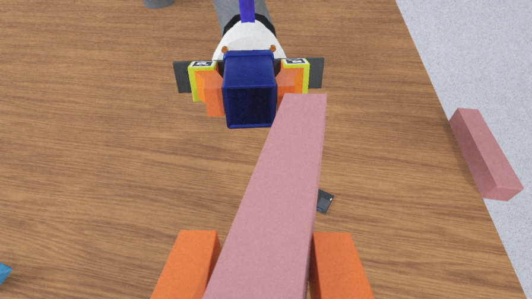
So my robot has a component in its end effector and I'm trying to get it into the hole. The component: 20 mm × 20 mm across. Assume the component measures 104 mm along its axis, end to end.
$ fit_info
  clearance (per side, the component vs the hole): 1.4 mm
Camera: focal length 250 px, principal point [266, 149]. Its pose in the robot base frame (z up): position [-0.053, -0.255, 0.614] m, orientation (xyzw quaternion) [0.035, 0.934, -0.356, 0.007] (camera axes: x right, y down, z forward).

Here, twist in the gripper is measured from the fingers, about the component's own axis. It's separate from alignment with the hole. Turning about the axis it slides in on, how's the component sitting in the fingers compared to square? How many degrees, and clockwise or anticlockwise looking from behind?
5 degrees anticlockwise
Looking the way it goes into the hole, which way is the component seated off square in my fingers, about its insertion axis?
Counterclockwise
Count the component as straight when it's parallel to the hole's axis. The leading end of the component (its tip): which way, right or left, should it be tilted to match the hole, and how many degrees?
Left, 16°
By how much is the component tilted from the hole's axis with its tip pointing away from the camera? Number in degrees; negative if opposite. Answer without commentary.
8
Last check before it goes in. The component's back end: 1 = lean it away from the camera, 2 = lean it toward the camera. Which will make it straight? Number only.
1
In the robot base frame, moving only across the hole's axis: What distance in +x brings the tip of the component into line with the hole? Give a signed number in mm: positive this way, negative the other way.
28.0
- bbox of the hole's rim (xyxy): [226, 89, 272, 126]
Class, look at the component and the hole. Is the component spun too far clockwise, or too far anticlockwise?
anticlockwise
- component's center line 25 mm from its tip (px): [298, 140]
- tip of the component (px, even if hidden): [305, 110]
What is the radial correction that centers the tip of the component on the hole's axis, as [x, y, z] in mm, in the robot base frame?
[28.0, 0.1, -2.0]
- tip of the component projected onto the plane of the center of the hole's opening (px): [303, 101]
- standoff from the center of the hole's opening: 7.9 mm
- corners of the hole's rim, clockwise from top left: [226, 90], [272, 89], [271, 124], [231, 126]
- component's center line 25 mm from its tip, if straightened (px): [315, 144]
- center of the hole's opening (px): [250, 108]
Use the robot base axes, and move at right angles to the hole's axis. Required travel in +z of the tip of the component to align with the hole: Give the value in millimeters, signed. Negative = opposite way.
-2.0
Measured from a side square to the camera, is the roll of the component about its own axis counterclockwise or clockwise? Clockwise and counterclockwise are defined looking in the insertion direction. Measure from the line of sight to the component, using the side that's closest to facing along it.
counterclockwise
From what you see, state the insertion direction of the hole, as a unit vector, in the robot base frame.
[0.00, -1.00, -0.06]
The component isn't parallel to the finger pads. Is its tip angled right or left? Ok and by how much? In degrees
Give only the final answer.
12 degrees right
